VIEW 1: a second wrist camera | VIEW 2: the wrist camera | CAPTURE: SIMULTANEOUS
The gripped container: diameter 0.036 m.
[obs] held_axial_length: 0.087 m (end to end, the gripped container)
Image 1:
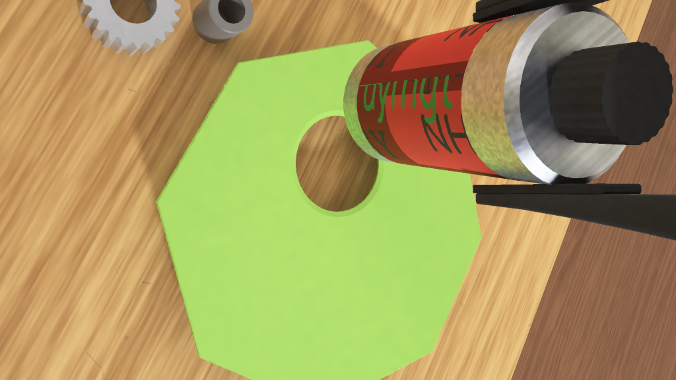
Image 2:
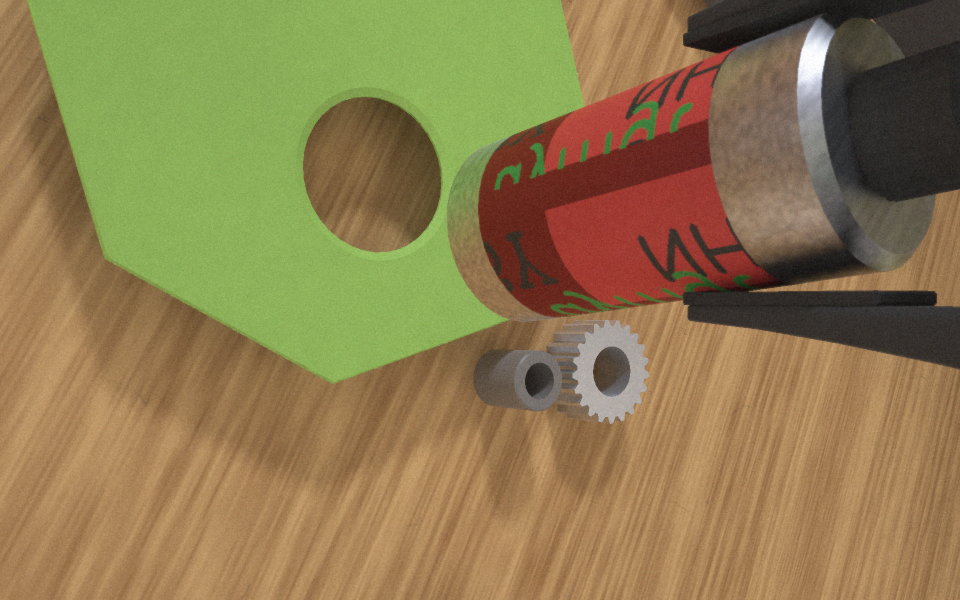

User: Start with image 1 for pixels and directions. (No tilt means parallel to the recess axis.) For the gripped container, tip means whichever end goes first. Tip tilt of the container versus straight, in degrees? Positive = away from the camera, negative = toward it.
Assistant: +6.1°
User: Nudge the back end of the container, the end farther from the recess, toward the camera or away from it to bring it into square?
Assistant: Away from it
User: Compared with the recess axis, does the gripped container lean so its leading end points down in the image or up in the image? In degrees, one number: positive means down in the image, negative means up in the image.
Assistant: -4.1
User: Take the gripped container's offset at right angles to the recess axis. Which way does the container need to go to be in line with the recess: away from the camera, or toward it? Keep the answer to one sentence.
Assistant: It needs to go away from the camera.
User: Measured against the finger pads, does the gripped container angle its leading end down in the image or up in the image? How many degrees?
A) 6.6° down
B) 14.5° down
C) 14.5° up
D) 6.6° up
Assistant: D
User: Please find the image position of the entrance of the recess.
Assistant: (340, 163)
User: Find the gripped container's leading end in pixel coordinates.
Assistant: (392, 104)
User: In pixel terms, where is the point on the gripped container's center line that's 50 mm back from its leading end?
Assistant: (499, 99)
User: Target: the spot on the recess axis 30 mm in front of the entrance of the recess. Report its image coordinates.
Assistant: (384, 163)
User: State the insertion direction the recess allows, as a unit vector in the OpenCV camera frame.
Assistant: [-0.50, -0.03, 0.87]
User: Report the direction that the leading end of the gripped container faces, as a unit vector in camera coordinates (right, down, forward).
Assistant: [-0.41, -0.12, 0.90]
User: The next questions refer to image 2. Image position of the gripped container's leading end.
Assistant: (512, 233)
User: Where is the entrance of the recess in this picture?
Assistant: (377, 174)
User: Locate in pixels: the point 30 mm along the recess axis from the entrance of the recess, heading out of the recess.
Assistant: (444, 152)
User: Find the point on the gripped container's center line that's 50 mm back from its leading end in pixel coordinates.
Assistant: (726, 177)
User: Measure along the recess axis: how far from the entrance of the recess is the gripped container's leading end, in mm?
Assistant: 43.9 mm
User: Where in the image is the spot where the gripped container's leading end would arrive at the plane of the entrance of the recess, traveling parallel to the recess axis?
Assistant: (404, 250)
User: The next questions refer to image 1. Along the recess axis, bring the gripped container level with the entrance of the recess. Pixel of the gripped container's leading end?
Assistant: (325, 115)
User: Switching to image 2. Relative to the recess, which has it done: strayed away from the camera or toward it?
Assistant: away
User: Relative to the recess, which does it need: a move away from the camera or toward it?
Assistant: toward
